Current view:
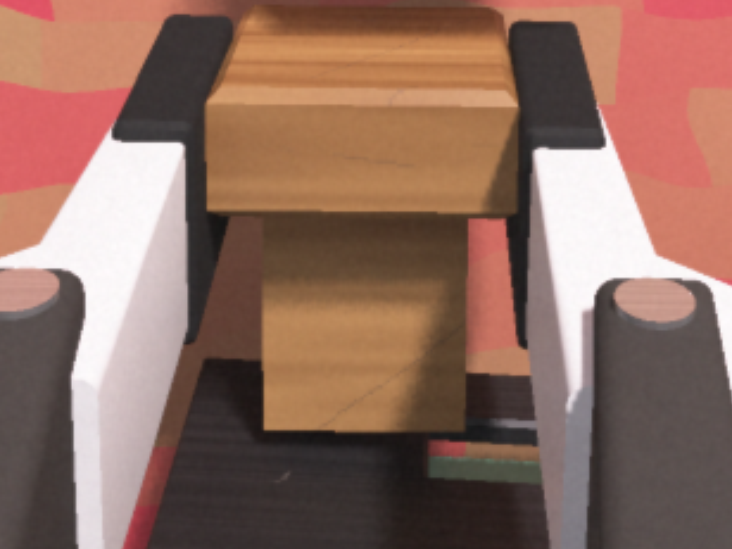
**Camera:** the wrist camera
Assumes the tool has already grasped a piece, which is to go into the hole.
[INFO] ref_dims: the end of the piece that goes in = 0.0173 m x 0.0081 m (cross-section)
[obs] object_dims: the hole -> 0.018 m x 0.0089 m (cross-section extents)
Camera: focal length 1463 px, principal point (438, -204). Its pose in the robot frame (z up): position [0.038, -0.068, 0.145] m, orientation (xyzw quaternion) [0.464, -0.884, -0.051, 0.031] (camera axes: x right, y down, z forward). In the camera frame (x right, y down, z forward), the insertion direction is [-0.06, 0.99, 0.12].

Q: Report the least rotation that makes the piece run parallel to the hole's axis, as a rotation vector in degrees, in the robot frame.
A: [1, 1, -3]
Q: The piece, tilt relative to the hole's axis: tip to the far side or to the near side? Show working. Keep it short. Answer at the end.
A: If it were straight, the piece would be seen about 61° from end-on
It's seen about 59° from end-on
Its back end leans 61 - 59 = 2° to the near side, so its tip points to the far side
Answer: far side
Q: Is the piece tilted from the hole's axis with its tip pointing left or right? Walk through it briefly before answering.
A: Tip at (366, 404)
30 mm back along its center line: (368, 78)
If it were straight, that would be at (386, 76)
The difference has a component of 17.2 px left
At about 11.63 px/mm, that's 17.2 / 11.63 = 1.5 mm
Its back end leans asin(1.5 / 30) = 3° that way, so its tip points right
Answer: right
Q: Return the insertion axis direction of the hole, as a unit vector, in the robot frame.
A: [-0.79, 0.62, 0.00]
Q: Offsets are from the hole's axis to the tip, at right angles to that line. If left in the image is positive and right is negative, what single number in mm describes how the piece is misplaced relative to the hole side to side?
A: +14.8 mm
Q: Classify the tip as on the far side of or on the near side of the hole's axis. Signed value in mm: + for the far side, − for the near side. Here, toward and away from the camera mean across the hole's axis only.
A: 0.5
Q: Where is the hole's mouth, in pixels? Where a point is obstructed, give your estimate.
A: (530, 450)
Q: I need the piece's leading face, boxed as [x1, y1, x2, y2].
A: [263, 378, 464, 431]
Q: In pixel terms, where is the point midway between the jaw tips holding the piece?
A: (370, 113)
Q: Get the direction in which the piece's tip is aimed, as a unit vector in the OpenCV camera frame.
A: [-0.01, 0.99, 0.15]
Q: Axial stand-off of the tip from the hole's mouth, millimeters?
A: 2.7 mm
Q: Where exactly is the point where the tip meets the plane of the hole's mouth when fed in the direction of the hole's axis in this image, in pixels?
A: (364, 433)
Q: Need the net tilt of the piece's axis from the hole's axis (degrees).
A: 3°
